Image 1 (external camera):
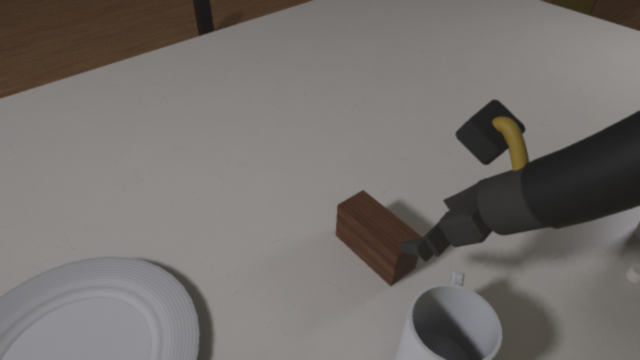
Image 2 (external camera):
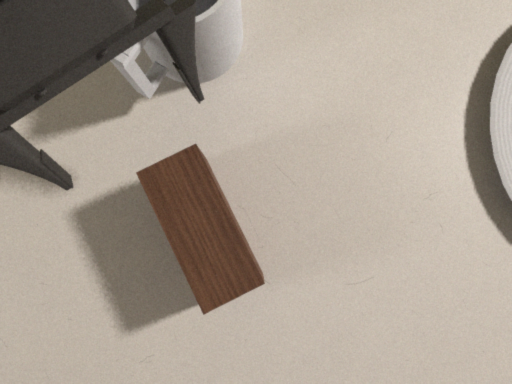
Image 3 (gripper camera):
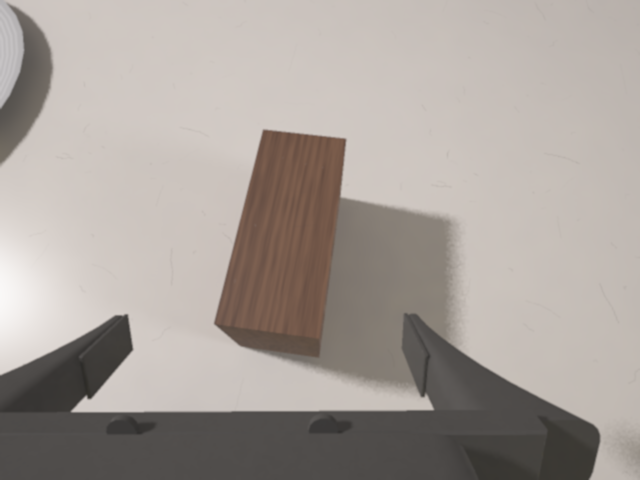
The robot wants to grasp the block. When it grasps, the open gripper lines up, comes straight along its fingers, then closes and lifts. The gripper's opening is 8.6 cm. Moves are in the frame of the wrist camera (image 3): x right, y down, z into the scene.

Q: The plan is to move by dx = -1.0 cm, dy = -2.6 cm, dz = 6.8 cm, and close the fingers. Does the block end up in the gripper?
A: Yes

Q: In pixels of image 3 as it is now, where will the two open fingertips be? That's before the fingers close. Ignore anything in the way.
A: [180, 245] and [353, 245]

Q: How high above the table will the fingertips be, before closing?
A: 5.0 cm

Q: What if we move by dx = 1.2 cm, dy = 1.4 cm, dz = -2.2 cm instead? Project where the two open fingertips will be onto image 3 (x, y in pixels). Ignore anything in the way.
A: [135, 406] and [468, 404]

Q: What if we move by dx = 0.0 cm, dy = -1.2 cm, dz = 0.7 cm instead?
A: [141, 292] and [398, 291]

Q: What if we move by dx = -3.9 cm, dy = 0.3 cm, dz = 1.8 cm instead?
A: [47, 329] and [283, 328]
